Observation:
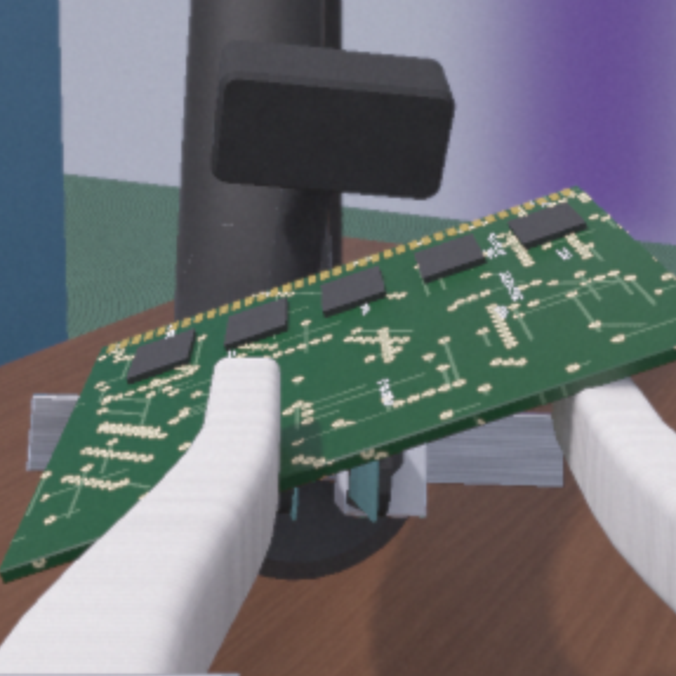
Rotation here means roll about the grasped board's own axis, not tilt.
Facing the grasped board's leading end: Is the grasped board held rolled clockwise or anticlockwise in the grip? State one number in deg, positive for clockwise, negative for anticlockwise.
19
